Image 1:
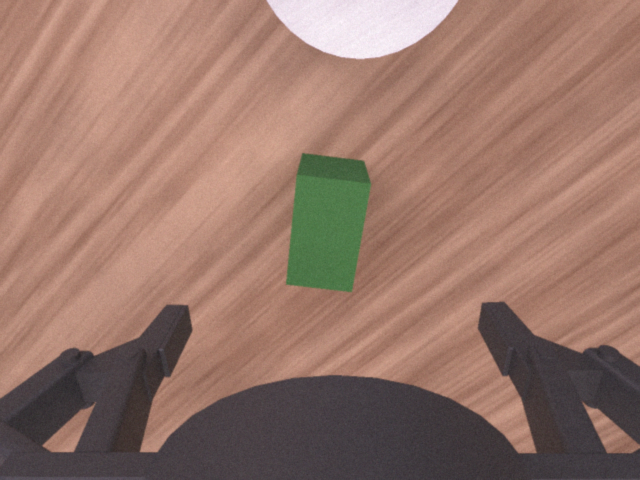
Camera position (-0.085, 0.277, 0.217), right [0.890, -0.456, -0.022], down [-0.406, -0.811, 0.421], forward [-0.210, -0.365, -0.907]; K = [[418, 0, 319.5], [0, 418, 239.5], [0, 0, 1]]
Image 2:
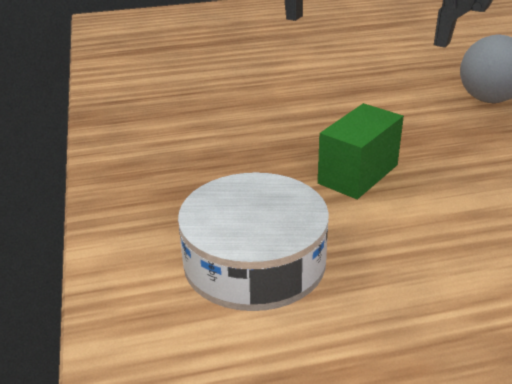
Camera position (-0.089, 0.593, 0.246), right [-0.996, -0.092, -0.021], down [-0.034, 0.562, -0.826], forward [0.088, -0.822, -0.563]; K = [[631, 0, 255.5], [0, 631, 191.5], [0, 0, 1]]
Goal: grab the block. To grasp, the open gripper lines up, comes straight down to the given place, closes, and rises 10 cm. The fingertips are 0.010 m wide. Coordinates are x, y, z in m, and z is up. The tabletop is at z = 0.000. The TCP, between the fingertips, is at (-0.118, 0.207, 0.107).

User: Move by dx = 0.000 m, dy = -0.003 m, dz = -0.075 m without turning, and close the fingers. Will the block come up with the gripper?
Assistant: Yes

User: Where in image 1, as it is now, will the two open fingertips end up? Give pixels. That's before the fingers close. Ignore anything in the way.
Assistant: (241, 231) and (429, 228)
